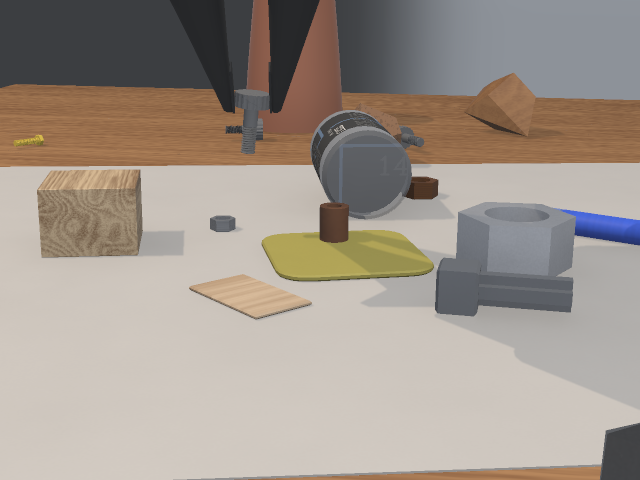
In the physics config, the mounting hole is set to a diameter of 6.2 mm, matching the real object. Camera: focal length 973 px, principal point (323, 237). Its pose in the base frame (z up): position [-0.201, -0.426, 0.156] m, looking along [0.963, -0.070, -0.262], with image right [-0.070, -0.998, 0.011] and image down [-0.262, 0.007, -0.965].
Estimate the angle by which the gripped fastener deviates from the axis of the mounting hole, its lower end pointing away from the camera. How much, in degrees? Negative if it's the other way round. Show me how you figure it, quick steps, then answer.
If it were straight, the gripped fastener would be seen about 80° from end-on
It's seen about 76° from end-on
Its top leans 80 - 76 = 4° toward the camera, so its lower end points away from the camera
Final answer: +4
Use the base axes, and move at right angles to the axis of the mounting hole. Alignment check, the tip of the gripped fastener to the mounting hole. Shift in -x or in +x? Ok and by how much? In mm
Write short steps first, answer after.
Move right ≈ 35.4 mm, along [-0.04, -1.00, 0.00]
Move away from the camera ≈ -2.7 mm, along [1.00, -0.04, 0.00]
x: 35.4 × -0.04 + -2.7 × 1.0 = -4.1 mm
Final answer: -x, 4.1 mm
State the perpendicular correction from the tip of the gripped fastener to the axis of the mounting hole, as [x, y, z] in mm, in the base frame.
[-4.1, -35.3, 0.0]
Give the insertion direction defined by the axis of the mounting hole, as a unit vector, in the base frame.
[0.00, 0.00, -1.00]
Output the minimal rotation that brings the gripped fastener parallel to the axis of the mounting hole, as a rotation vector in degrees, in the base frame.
[-6, 3, 0]
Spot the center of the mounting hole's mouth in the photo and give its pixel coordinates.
(334, 205)
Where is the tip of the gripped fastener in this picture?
(247, 152)
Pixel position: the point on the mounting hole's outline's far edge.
(334, 203)
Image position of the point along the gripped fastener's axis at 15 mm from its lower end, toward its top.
(250, 116)
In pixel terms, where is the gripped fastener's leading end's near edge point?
(247, 154)
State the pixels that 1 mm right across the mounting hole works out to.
2.4
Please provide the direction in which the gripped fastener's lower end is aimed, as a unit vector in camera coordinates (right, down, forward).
[-0.11, 0.94, 0.31]
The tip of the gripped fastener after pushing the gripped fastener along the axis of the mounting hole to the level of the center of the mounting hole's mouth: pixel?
(248, 203)
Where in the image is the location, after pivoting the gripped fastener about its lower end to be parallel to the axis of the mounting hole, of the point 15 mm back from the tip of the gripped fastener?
(247, 115)
